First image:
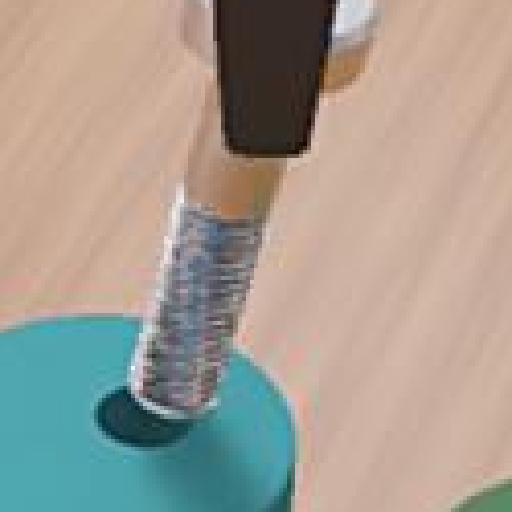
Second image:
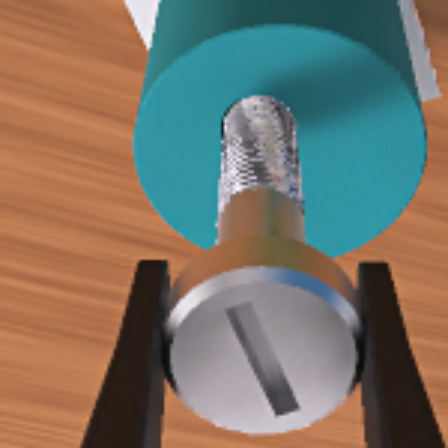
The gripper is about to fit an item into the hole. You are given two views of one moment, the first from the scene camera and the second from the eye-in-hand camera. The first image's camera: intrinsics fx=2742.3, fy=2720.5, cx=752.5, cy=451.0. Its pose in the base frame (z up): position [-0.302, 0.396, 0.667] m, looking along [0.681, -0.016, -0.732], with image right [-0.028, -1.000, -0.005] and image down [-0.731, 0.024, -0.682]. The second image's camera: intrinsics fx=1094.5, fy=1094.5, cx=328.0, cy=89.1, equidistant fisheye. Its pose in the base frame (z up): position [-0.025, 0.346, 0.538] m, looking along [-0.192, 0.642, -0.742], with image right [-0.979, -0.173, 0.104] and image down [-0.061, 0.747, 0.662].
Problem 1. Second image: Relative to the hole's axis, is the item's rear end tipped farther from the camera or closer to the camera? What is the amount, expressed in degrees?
closer, 11 degrees
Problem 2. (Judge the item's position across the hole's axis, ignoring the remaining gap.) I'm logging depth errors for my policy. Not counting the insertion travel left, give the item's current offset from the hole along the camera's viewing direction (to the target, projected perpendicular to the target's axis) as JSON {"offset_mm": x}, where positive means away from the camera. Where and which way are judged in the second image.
{"offset_mm": -3.4}
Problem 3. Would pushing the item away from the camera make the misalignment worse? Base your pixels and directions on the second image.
No
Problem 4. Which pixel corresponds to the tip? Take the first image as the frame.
(172,389)
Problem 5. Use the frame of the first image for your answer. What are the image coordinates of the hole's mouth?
(145,415)
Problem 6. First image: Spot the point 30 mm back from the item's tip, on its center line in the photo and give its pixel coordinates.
(221,216)
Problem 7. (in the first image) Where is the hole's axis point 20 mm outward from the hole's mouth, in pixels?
(147,299)
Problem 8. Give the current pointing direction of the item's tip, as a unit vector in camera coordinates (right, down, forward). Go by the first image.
[-0.33, 0.72, 0.61]
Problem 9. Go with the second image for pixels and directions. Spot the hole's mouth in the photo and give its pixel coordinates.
(259,128)
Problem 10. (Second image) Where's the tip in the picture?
(259,127)
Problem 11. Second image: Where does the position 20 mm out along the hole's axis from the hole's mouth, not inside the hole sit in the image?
(258,200)
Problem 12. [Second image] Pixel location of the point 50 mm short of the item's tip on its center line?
(262,287)
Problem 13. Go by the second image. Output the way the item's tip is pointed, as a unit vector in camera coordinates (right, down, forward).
[-0.06, -0.36, 0.93]
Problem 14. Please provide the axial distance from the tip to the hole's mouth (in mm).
4.7 mm
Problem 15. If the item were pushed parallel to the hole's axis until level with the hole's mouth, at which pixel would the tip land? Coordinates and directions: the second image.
(260,111)
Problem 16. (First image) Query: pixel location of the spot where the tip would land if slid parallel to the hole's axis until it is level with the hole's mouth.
(171,416)
